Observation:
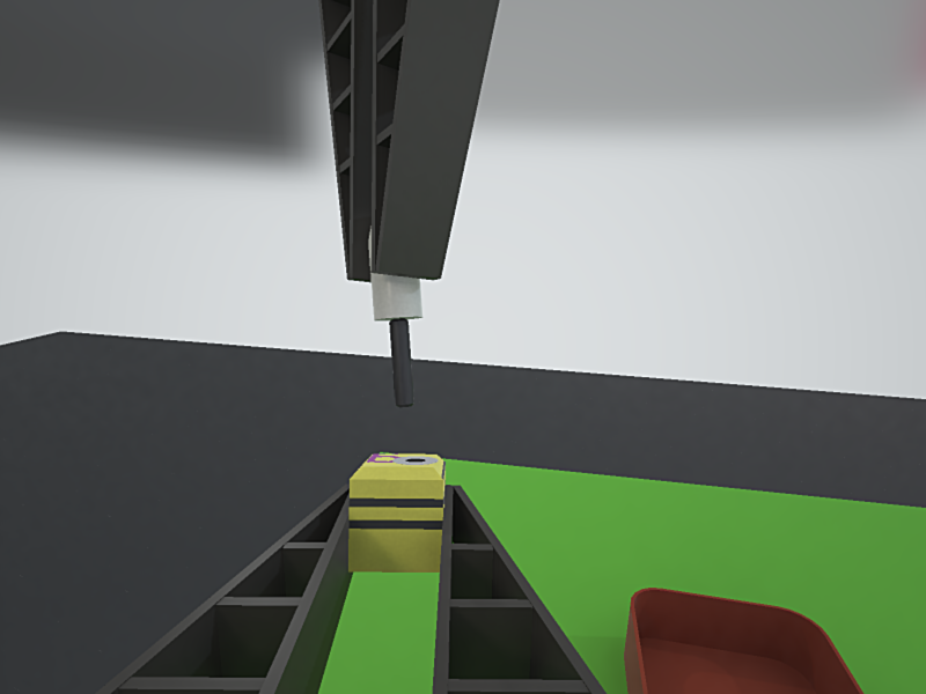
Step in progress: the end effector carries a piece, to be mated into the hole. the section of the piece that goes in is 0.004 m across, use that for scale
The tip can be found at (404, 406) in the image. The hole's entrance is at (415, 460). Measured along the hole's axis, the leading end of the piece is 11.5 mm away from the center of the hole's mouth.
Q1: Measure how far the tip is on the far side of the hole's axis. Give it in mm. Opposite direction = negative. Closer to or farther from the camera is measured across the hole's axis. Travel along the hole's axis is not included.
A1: -2.4

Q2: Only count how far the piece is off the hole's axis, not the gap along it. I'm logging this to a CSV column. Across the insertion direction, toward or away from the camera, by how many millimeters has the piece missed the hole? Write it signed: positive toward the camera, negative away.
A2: 2.4

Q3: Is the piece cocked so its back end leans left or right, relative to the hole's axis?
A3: left

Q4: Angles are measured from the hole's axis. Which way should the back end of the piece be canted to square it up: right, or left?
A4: It should be canted right.
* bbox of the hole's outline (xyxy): [405, 458, 425, 462]
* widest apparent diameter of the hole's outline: 21 px
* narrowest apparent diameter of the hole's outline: 4 px
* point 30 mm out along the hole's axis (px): (417, 317)
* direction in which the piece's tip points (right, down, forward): [0.07, 1.00, 0.00]
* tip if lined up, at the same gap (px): (416, 405)
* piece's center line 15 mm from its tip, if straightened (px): (405, 333)
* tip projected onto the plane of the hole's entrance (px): (404, 462)
